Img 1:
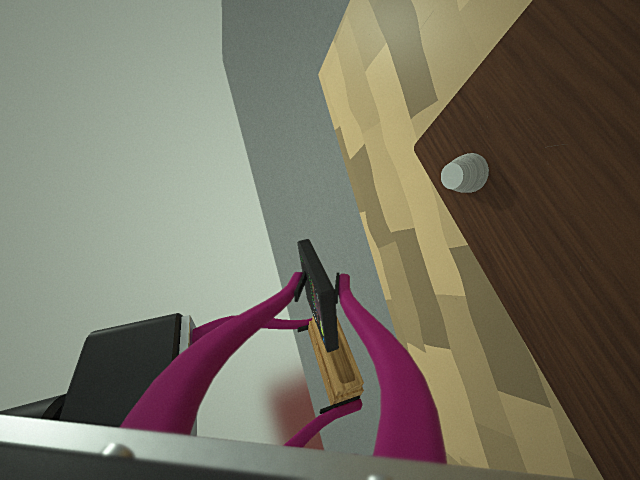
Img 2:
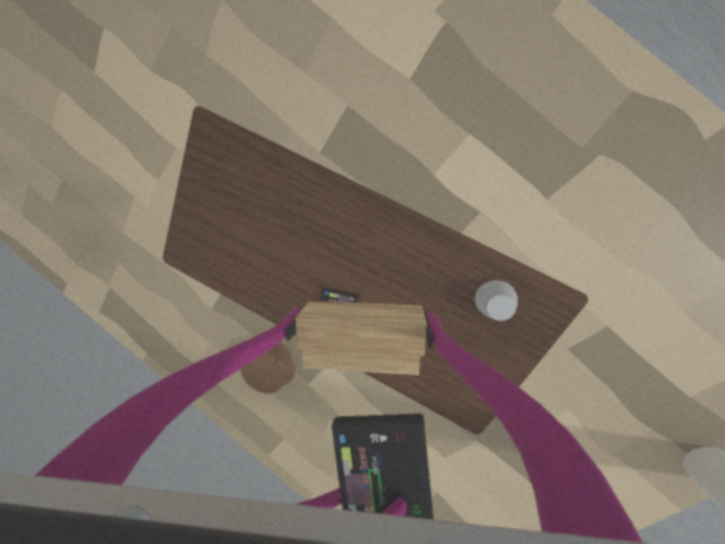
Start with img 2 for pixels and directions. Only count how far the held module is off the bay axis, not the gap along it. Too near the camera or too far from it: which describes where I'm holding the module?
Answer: Too near the camera.
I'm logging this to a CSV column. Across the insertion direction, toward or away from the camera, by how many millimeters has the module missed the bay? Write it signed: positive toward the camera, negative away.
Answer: 10.1
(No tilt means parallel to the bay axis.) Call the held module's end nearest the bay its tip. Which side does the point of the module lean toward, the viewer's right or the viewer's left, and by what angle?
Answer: The viewer's left, 7°
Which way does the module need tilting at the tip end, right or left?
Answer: Right
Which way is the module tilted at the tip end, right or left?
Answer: Left
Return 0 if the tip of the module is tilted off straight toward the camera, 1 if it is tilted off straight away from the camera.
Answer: 1
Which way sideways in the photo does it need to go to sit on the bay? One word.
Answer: left
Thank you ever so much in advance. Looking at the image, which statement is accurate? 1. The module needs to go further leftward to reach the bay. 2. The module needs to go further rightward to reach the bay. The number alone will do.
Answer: 1
